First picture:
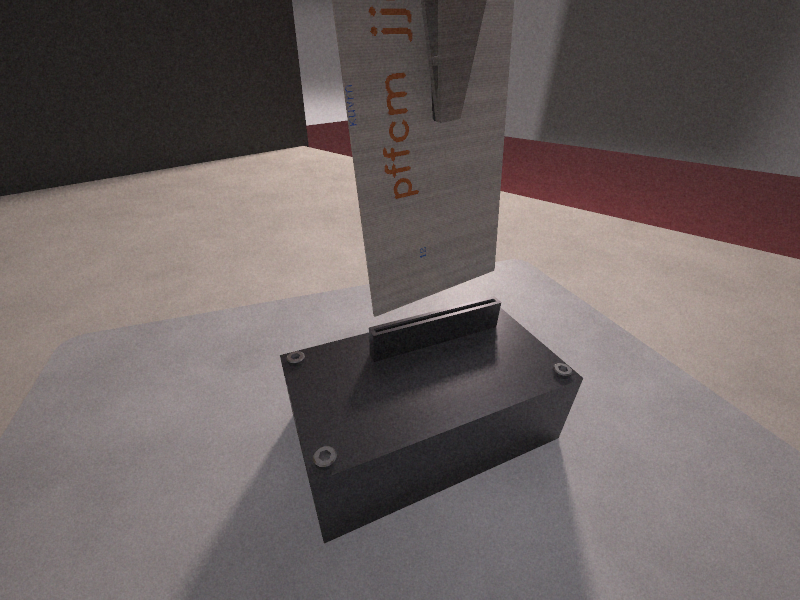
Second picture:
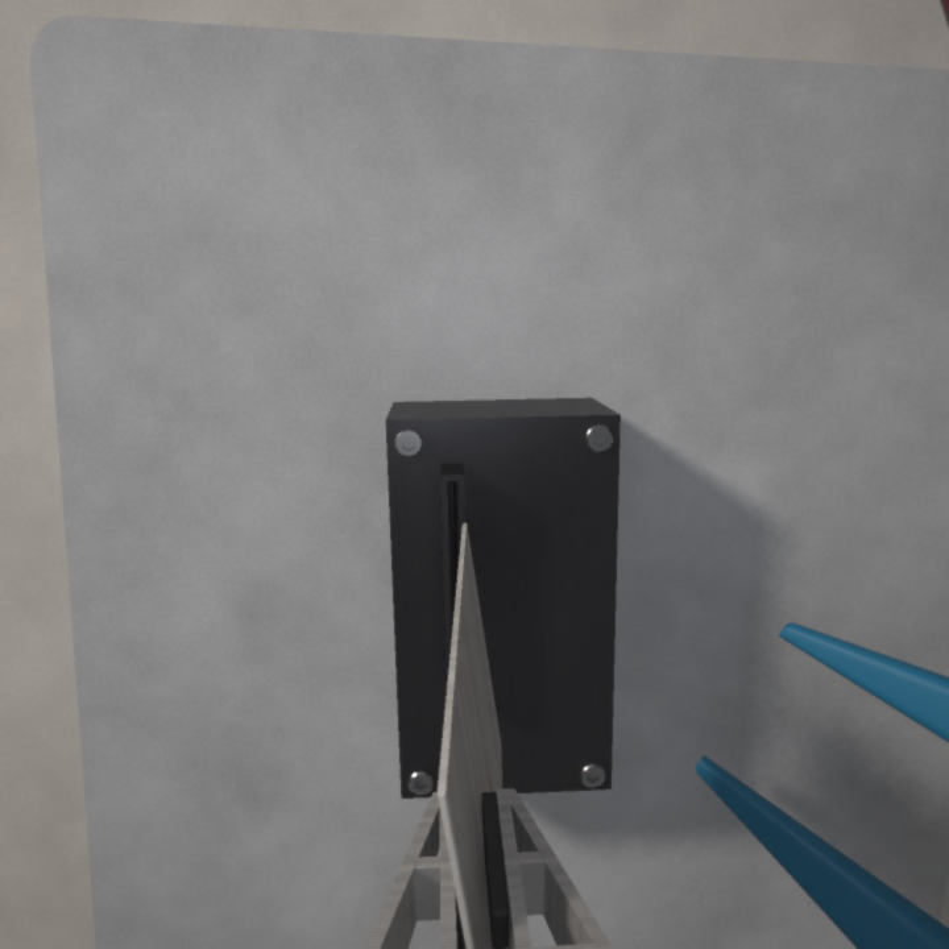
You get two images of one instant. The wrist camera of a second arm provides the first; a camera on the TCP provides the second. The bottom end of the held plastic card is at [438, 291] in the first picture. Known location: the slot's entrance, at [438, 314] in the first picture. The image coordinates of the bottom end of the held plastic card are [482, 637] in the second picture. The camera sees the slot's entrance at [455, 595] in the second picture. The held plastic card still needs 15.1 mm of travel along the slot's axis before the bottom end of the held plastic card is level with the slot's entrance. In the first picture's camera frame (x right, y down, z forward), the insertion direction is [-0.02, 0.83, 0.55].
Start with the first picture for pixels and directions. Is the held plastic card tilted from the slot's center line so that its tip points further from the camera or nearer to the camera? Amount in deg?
Nearer, 1.2°

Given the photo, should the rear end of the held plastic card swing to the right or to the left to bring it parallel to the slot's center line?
Right

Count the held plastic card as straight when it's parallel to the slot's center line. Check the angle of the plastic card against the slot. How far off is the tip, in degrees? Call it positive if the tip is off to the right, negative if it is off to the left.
+5.2°

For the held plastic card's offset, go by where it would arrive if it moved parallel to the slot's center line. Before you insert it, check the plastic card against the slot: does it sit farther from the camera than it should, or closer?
Closer

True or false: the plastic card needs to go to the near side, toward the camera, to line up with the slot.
False

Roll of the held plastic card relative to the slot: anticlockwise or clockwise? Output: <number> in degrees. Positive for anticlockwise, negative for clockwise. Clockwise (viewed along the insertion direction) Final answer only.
+7.4

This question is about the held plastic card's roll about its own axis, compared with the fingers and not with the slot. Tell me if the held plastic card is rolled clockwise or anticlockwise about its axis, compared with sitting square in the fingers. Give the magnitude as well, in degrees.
Anticlockwise, 7.5°
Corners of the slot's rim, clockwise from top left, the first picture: [377, 328], [491, 299], [493, 301], [378, 330]
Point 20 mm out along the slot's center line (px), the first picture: [442, 271]
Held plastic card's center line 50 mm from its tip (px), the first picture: [436, 145]
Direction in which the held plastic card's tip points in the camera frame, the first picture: [0.07, 0.85, 0.52]
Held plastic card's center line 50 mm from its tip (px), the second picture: [480, 786]
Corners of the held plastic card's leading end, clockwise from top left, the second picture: [463, 529], [467, 529], [500, 737], [496, 738]
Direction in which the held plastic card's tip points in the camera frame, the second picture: [0.01, -0.28, 0.96]
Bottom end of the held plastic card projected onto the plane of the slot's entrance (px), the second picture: [479, 611]
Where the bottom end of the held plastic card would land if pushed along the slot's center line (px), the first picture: [436, 324]

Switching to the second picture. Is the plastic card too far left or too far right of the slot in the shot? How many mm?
Right, 5.2 mm

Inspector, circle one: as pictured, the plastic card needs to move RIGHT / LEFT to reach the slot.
Left

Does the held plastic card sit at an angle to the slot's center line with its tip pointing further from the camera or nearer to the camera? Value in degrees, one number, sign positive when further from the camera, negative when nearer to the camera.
-3.5
